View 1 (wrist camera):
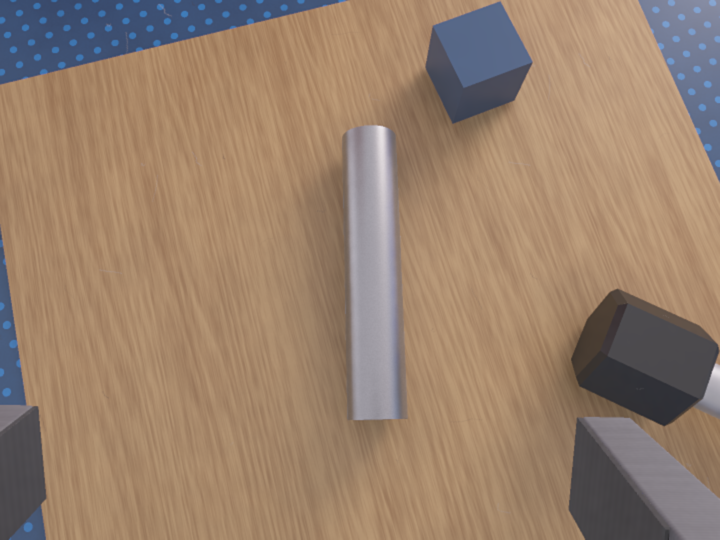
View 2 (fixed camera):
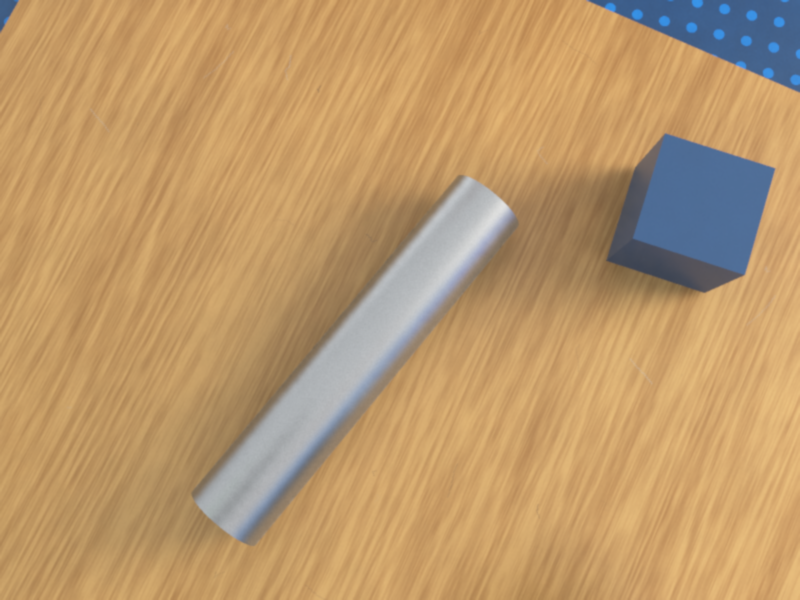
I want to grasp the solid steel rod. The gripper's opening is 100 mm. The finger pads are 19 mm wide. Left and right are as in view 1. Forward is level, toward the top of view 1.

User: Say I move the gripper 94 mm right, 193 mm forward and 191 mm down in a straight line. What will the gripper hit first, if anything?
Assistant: Nothing
